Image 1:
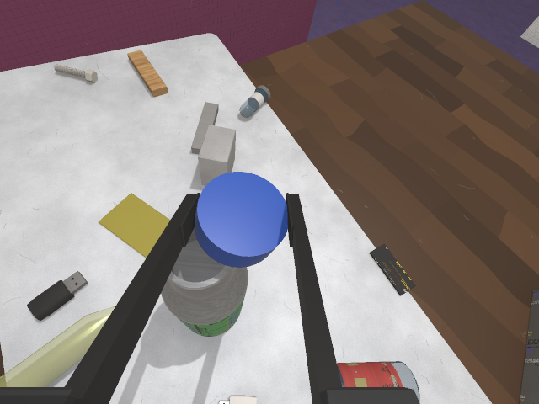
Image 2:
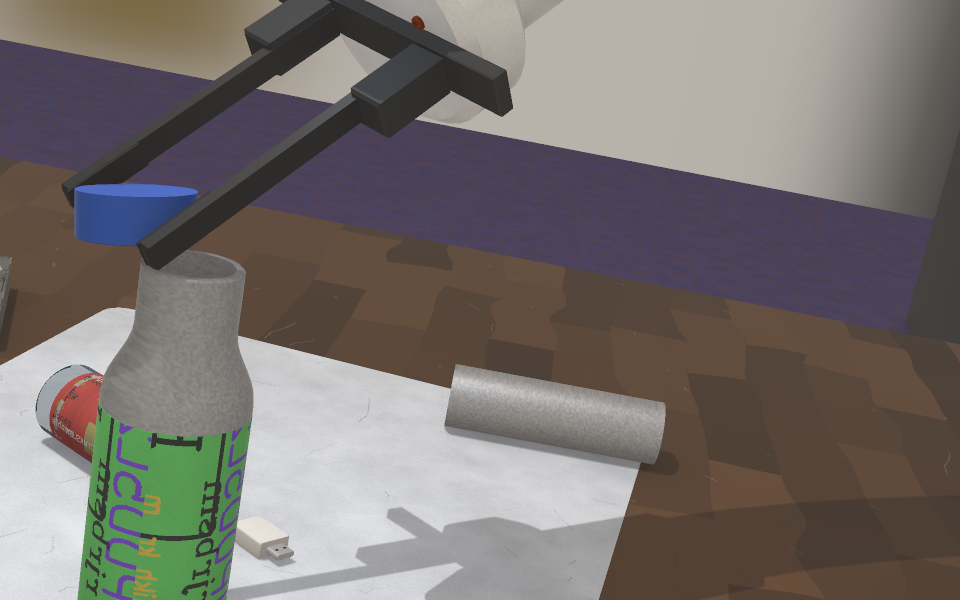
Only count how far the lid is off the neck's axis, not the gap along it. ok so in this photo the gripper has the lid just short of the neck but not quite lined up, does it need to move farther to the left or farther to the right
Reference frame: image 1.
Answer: farther to the left

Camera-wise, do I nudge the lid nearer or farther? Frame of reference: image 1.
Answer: nearer

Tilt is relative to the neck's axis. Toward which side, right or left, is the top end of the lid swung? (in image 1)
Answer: right

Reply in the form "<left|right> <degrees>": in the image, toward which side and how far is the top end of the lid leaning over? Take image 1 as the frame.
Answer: right 9.8

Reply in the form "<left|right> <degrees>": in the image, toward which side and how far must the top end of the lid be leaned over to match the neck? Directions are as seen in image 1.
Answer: left 9.8

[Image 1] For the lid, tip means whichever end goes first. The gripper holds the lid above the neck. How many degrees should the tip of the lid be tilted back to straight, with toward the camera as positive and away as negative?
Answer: +1.7°
